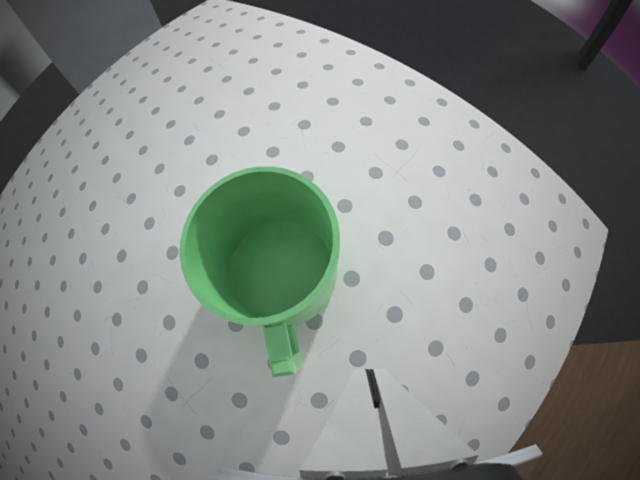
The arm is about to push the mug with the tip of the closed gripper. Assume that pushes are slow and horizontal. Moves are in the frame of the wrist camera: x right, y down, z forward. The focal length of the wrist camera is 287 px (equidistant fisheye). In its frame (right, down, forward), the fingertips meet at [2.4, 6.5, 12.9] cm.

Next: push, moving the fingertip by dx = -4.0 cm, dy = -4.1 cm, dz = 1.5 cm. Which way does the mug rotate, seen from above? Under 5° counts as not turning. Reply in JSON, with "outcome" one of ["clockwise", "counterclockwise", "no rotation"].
{"outcome": "no rotation"}

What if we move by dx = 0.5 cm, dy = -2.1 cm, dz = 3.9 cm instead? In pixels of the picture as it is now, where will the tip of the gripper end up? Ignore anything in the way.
[367, 312]

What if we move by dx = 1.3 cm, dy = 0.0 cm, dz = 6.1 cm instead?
[373, 333]

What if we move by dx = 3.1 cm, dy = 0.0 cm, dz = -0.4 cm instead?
[431, 370]

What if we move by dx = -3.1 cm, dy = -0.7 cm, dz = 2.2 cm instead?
[307, 344]
